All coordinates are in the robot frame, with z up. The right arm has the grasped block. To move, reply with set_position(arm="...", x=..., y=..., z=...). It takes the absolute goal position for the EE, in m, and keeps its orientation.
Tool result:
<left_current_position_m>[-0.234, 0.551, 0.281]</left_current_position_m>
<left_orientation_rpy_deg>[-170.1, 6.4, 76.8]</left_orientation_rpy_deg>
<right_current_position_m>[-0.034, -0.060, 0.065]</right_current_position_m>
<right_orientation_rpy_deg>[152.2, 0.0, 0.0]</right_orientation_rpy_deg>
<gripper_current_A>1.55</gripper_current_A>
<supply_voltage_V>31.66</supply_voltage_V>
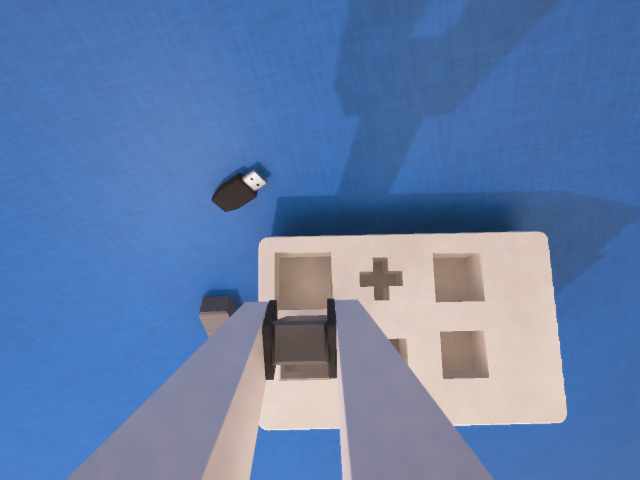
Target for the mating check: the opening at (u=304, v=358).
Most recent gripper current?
1.55 A

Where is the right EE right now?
[-0.034, -0.060, 0.065]
